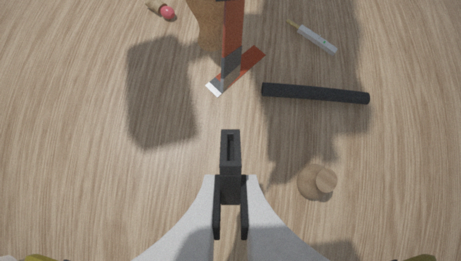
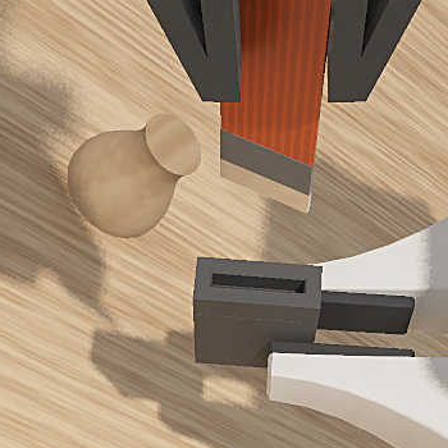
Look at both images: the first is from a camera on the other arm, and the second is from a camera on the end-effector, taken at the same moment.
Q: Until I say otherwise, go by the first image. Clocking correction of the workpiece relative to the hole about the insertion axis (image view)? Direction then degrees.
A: CCW 23 deg
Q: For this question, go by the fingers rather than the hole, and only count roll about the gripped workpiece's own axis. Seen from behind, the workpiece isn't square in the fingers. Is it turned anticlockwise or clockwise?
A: clockwise
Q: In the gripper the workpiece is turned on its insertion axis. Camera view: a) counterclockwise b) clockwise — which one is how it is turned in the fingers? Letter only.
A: b
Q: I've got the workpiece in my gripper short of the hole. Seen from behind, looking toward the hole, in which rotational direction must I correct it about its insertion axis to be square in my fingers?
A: Counter-clockwise
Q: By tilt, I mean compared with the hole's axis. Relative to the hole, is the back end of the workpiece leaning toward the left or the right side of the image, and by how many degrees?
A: Toward the right side, 3 degrees
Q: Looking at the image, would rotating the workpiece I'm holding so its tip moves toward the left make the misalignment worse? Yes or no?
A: Yes
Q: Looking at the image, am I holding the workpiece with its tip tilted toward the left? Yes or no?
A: Yes
